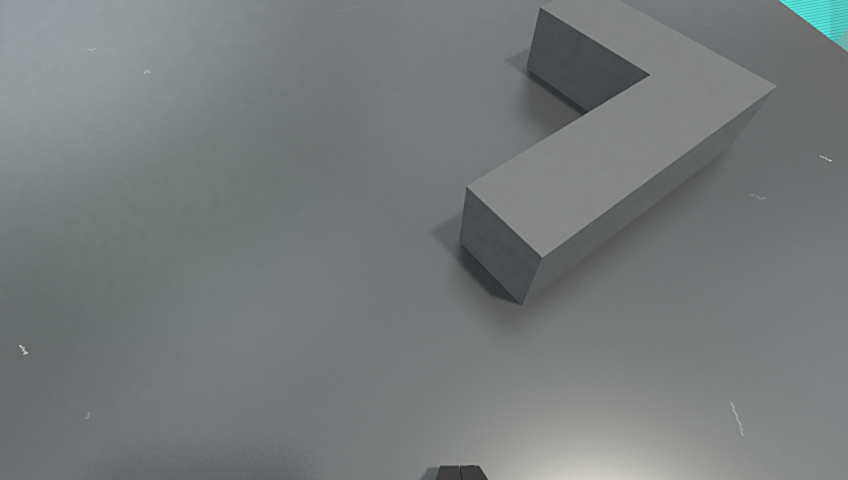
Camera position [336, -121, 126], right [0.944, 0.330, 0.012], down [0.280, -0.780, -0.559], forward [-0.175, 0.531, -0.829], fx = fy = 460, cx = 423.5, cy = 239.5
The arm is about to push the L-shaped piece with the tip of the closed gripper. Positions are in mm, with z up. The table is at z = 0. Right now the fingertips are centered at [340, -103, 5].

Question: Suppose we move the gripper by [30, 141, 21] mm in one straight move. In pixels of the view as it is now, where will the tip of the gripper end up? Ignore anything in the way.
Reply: [663, 74]

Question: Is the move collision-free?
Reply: No
